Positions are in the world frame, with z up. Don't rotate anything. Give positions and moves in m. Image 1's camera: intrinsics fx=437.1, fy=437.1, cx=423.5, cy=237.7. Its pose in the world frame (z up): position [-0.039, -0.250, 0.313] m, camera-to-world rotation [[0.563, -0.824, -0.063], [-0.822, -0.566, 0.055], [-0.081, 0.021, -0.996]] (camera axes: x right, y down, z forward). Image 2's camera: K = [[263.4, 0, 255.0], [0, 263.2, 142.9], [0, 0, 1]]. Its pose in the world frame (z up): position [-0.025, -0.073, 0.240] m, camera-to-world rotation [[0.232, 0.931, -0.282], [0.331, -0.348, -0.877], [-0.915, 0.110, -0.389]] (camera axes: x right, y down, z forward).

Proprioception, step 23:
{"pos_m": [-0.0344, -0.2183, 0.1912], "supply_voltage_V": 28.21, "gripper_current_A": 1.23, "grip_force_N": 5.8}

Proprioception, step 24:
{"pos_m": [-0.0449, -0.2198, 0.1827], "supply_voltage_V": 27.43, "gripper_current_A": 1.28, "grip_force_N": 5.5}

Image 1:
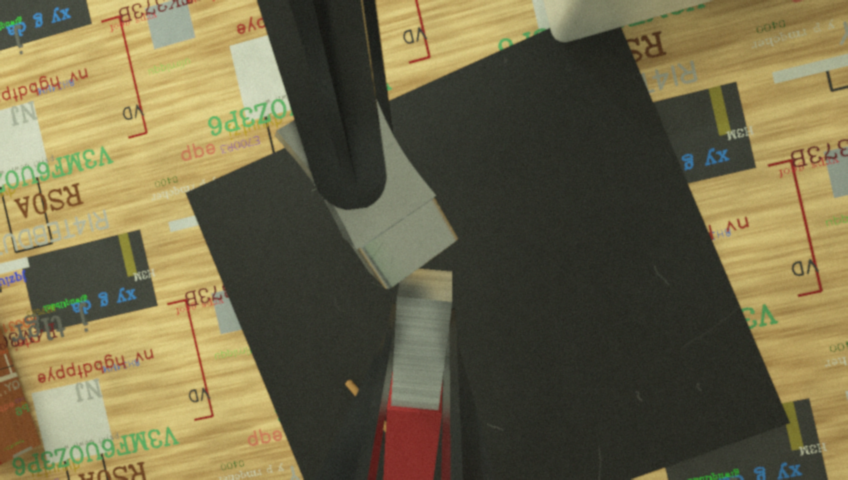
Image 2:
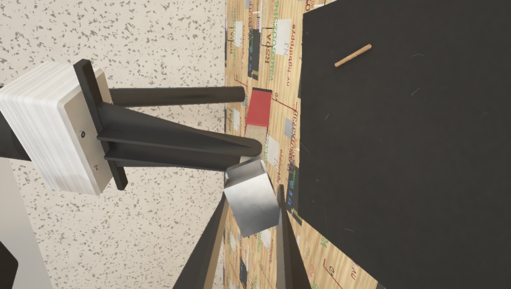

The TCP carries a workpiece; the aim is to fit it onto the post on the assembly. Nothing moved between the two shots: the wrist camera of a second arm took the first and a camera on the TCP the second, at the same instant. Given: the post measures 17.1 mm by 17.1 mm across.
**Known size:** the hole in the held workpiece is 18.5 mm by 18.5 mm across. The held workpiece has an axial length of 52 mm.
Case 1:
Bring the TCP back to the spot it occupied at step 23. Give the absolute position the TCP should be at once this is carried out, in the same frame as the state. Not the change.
[-0.0344, -0.2183, 0.1912]

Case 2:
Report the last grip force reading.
5.5 N

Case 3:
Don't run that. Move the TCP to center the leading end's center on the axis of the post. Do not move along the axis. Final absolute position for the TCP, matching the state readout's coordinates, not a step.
[-0.0423, -0.2247, 0.1826]
